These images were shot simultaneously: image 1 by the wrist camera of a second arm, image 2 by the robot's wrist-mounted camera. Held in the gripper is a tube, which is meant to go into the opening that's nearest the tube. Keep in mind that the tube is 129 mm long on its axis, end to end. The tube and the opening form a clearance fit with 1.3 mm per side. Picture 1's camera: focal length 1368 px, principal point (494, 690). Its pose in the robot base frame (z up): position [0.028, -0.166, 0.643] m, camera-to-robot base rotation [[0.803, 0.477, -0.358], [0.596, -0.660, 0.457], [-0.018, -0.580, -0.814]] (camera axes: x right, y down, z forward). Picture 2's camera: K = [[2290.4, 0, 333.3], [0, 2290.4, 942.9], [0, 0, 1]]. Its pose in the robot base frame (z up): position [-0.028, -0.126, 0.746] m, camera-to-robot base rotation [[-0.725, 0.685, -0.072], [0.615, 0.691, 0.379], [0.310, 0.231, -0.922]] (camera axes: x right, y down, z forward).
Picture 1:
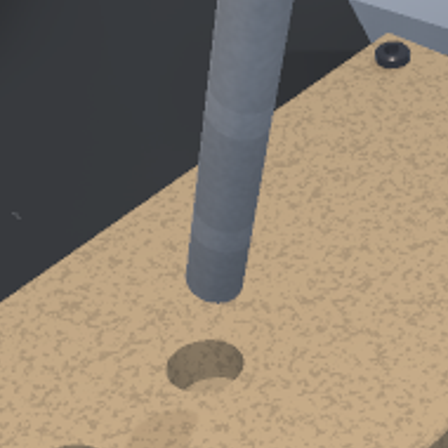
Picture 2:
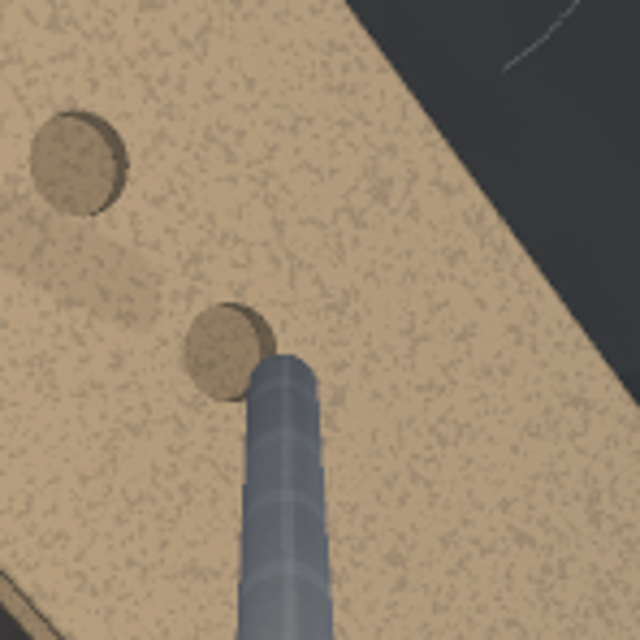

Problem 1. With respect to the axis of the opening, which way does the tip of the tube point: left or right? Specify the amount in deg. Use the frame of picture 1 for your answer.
left, 13 deg
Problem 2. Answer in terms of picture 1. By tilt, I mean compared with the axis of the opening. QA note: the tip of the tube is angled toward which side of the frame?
Left
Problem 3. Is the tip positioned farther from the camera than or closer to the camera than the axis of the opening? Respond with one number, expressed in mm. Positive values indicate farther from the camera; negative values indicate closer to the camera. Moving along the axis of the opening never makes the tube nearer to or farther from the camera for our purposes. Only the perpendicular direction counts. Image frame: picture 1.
1.9
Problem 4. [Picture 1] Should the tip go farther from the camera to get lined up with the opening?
no
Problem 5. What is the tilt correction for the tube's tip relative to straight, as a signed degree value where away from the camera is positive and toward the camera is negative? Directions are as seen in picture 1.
-17°
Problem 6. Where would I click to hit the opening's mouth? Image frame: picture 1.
(204, 365)
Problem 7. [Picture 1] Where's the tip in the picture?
(214, 279)
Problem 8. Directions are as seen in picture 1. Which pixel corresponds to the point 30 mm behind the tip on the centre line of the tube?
(245, 70)
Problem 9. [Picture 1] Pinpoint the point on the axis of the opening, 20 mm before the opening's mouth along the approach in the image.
(167, 215)
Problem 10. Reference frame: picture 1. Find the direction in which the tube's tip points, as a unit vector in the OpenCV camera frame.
[-0.27, 0.36, 0.89]
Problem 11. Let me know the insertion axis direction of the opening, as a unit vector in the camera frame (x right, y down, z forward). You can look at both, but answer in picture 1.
[0.02, 0.58, 0.81]
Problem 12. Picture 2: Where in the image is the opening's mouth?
(230, 352)
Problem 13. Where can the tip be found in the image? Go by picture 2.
(282, 389)
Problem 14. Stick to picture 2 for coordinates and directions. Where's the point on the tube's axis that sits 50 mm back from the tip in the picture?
(284, 570)
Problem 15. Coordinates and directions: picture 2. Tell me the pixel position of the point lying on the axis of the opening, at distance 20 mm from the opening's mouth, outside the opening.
(294, 351)
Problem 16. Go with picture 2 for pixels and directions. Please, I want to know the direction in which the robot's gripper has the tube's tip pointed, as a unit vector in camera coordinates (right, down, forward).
[-0.02, -0.46, 0.89]
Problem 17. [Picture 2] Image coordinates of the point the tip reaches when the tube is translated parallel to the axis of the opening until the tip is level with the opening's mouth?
(252, 388)
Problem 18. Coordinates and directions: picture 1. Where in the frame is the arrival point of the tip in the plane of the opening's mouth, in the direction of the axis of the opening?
(230, 349)
